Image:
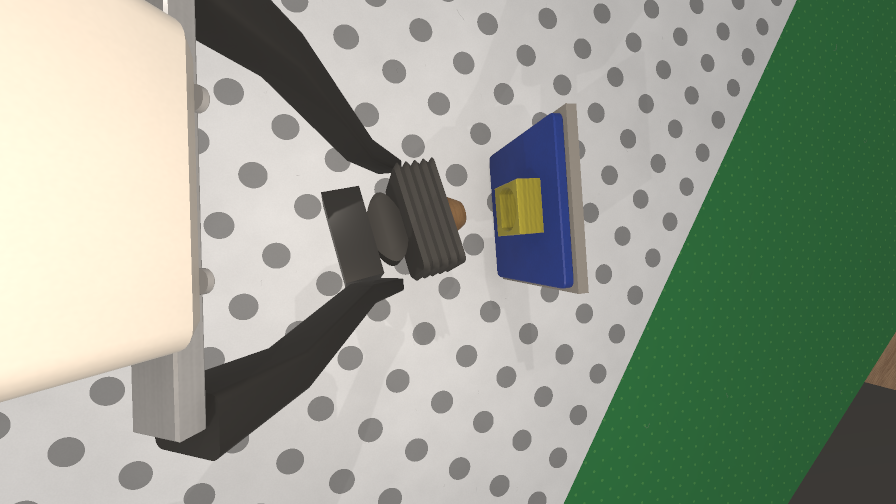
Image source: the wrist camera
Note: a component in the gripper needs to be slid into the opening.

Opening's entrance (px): [506, 209]
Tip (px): [460, 213]
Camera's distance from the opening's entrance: 17.9 cm
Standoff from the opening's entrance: 24.1 mm
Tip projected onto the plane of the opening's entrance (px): [502, 211]
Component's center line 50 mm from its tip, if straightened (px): [362, 218]
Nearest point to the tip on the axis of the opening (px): [463, 211]
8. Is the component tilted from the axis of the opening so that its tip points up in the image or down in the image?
Up
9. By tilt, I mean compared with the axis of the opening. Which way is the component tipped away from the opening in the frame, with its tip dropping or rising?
rising
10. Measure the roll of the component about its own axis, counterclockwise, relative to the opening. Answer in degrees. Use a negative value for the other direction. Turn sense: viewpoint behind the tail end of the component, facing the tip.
+13
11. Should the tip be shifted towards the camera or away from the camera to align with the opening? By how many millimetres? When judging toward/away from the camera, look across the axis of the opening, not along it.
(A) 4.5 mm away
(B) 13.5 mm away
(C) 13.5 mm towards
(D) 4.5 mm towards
D
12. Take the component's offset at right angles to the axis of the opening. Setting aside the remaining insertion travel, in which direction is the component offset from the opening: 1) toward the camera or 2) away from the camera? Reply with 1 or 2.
2
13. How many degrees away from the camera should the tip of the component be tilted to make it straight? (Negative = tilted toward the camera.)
-7°
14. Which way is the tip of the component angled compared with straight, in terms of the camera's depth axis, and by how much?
Away from the camera, 7°
